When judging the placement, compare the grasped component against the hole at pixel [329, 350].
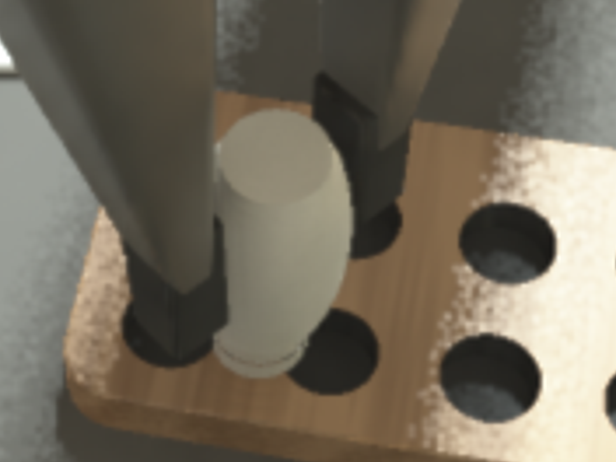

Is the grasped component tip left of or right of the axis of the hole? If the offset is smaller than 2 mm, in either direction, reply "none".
left
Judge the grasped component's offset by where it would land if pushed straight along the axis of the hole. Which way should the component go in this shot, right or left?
It should go right.
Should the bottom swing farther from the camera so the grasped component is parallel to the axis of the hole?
no
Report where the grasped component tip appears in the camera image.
(258, 337)
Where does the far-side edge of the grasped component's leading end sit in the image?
(264, 297)
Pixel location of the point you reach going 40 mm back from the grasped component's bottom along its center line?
(272, 197)
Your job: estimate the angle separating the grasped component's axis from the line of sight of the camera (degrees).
29°
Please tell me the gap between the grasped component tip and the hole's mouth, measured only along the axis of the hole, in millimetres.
1.0 mm
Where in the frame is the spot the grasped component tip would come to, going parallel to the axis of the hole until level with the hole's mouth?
(258, 340)
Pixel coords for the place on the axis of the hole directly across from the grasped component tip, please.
(329, 347)
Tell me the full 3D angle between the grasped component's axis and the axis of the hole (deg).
2°
